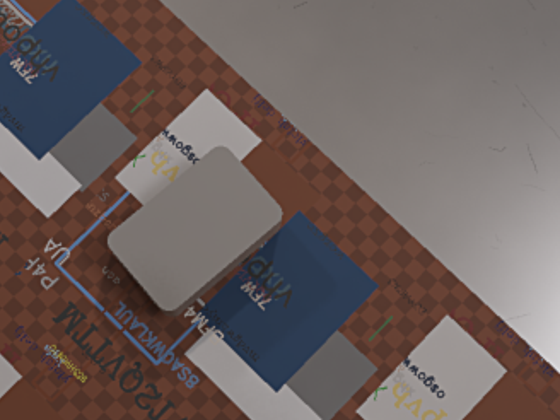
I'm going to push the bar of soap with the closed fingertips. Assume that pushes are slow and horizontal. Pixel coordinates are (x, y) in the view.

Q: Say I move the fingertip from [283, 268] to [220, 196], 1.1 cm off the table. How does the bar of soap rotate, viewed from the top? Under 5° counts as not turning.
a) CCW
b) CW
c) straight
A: a
